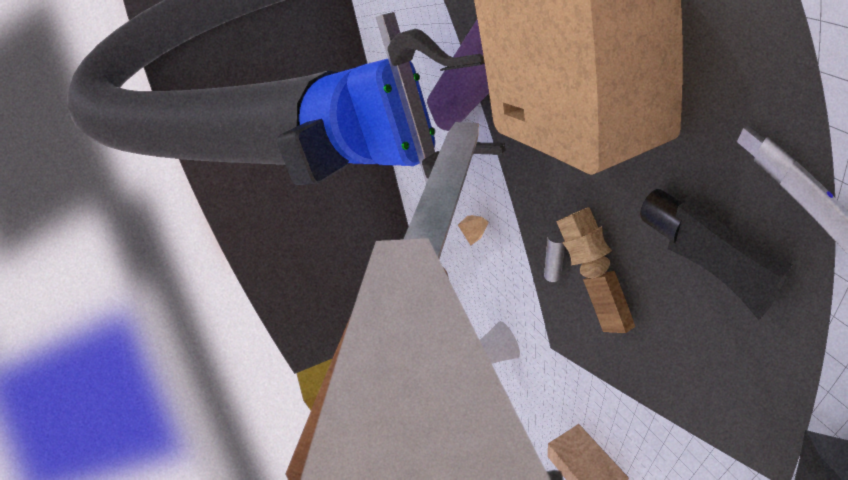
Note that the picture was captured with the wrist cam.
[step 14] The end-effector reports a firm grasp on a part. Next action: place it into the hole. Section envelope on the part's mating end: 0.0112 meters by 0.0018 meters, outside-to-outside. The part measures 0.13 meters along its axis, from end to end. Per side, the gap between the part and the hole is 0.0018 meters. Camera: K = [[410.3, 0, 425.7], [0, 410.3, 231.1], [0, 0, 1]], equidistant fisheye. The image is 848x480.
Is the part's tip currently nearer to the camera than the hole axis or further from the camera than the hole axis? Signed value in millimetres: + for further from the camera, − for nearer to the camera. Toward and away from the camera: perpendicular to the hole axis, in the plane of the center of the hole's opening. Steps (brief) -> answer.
Tip at x=467, y=123, hole at x=513, y=111
Gap along the axis ≈ 22.1 mm
Pushed straight in, it lands at x=514, y=108
Its miss has a component of 1.9 px nearer to the camera
Scale that way ≈ 1.3 px/mm
Offset = 1.9 / 1.3 = 1.5 mm
Answer: -1.5

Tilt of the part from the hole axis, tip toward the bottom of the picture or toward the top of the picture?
up

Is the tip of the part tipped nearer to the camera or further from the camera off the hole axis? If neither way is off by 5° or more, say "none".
further

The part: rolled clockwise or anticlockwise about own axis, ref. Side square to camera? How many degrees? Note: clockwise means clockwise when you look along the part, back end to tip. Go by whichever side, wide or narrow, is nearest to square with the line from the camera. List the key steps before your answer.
Across its tip, its midline runs from x=455, y=123 to x=478, y=123
Square to the camera, that would run from x=456, y=119 to x=478, y=127
So it's rolled about 22° anticlockwise
Answer: anticlockwise, 22°
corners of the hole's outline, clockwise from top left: x=502, y=102, x=523, y=109, x=525, y=121, x=504, y=114
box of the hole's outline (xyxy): [502, 102, 525, 121]
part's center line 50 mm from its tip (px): x=432, y=217
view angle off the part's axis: 35°
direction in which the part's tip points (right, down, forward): [0.27, -0.73, 0.62]
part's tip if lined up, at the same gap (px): x=466, y=126
